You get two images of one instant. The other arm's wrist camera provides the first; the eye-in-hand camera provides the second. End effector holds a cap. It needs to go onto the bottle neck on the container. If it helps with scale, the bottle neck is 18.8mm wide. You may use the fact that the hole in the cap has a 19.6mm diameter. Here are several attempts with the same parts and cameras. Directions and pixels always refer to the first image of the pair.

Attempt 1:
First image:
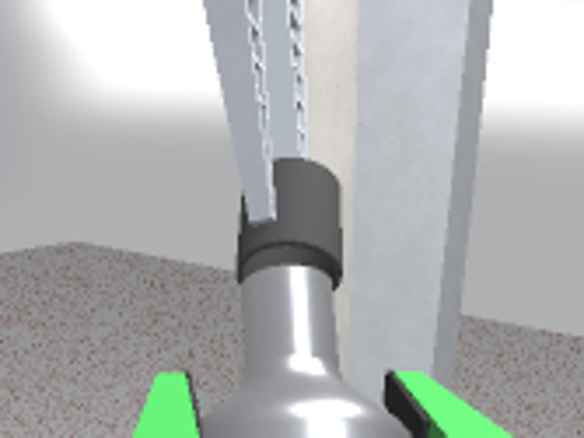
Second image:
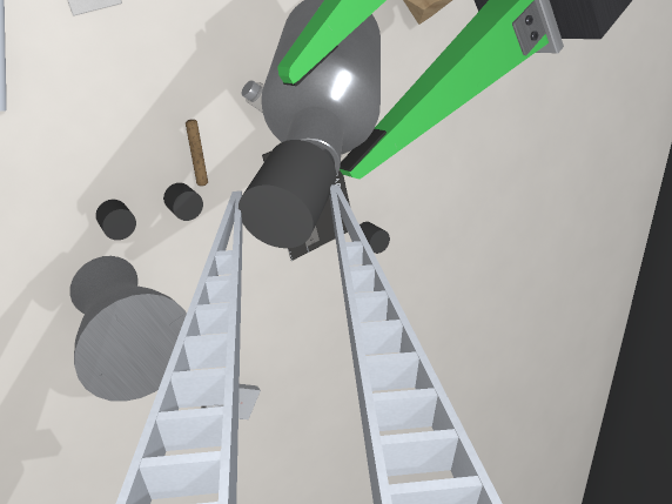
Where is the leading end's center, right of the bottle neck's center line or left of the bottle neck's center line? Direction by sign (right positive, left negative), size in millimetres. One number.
0.6

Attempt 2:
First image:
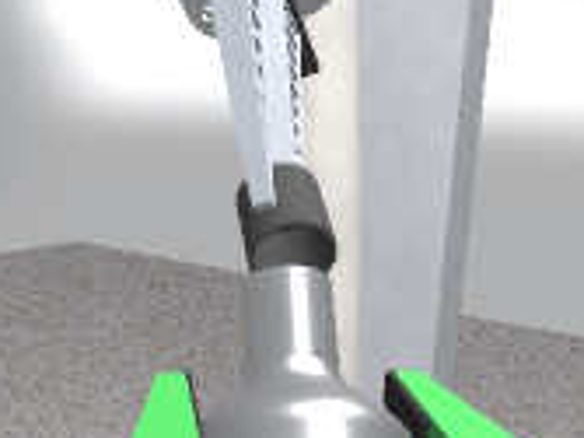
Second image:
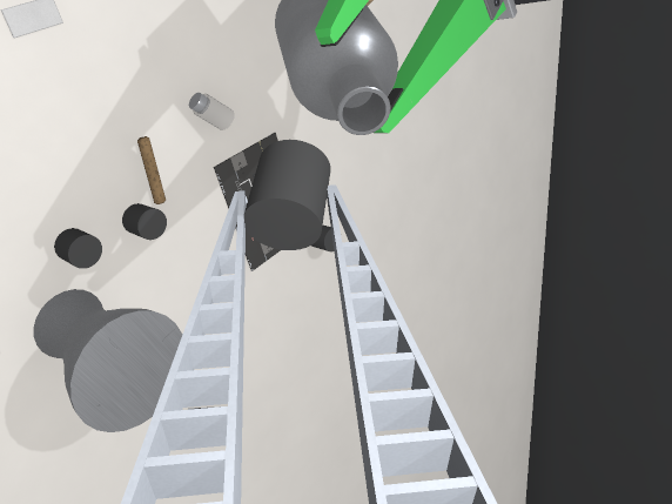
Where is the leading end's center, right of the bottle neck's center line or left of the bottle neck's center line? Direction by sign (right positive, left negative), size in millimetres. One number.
1.9

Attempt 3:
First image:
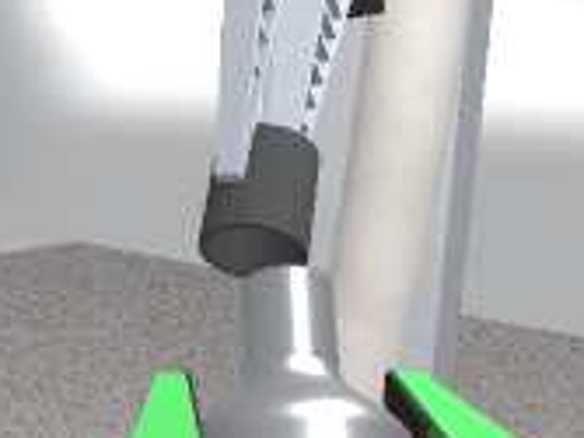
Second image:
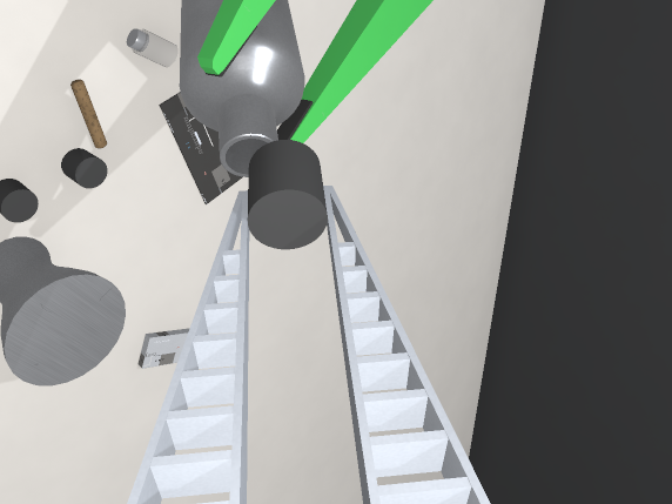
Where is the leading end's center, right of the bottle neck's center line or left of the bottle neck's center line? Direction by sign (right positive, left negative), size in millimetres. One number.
-6.5

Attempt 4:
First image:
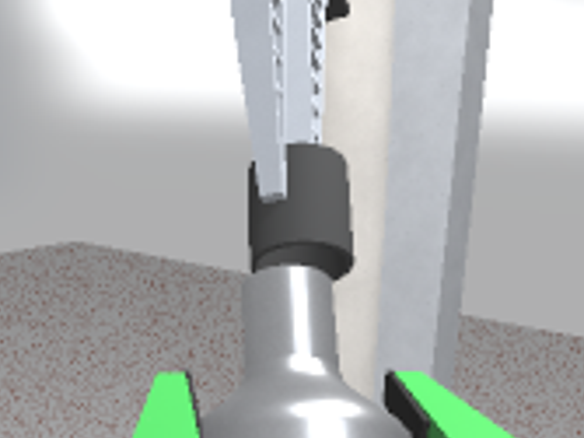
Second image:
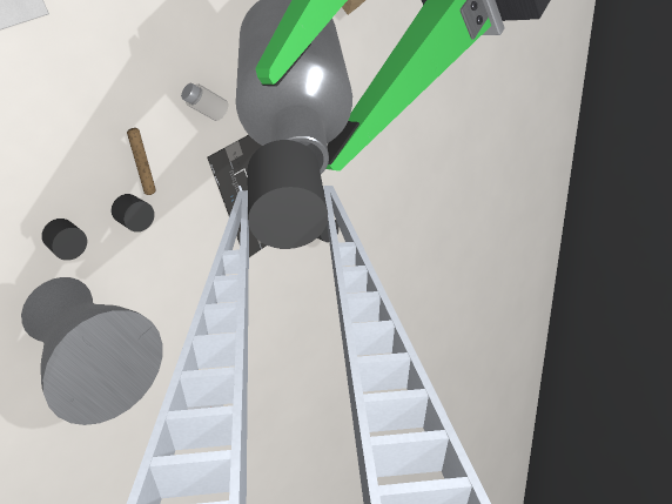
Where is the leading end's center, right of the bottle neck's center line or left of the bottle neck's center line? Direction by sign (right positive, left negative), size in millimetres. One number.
3.4

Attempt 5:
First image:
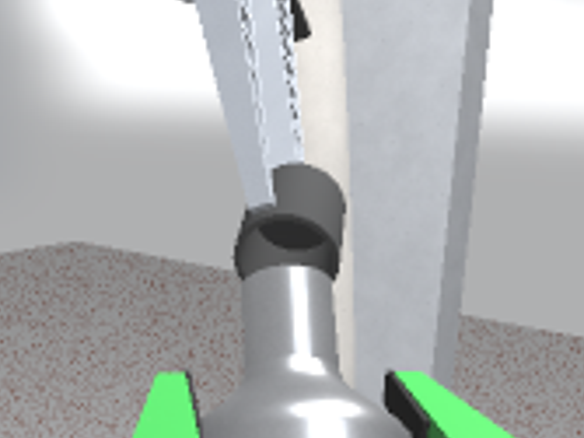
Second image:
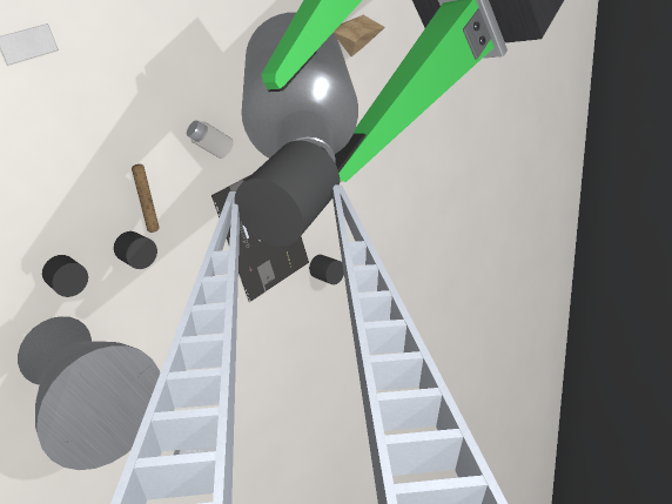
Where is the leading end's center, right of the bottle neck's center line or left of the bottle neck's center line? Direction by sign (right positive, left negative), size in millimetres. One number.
0.2

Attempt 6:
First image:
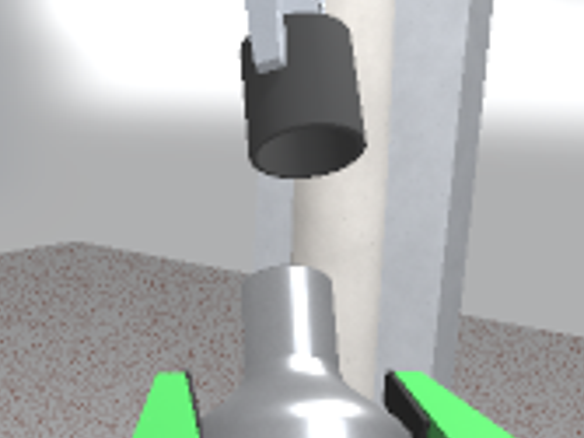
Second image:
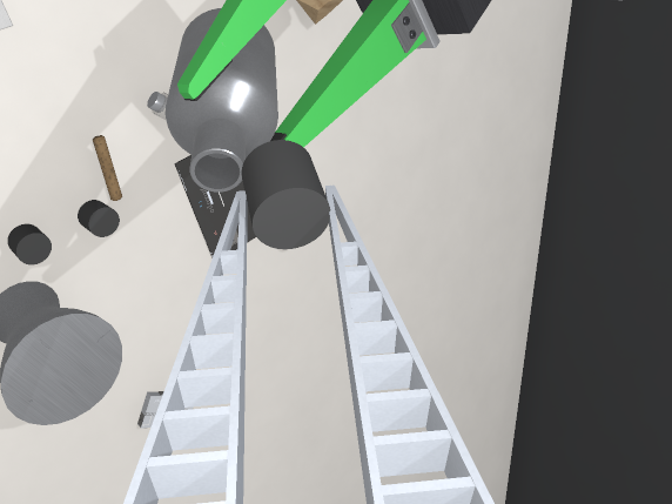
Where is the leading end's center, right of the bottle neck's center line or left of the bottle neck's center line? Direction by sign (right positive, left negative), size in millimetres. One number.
5.9
